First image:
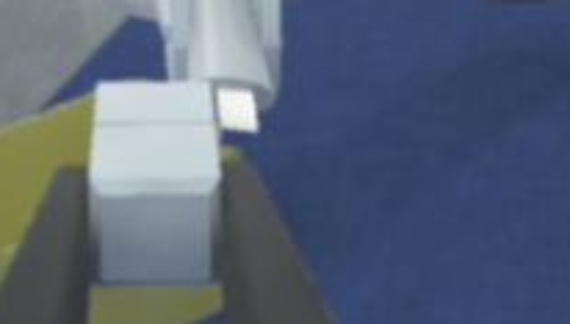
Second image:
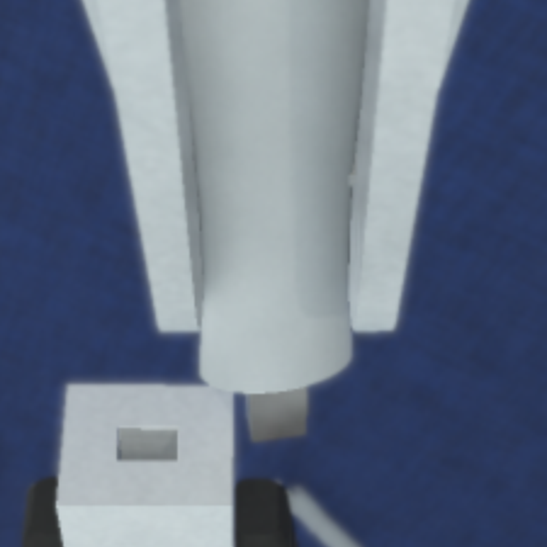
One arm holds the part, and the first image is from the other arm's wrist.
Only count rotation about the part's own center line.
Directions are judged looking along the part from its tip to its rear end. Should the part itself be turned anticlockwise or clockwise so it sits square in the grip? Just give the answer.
Anticlockwise
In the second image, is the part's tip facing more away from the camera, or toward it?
Away
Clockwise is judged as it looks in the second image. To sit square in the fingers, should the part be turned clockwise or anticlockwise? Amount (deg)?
Clockwise, 9 deg
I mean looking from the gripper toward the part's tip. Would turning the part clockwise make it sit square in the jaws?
Yes
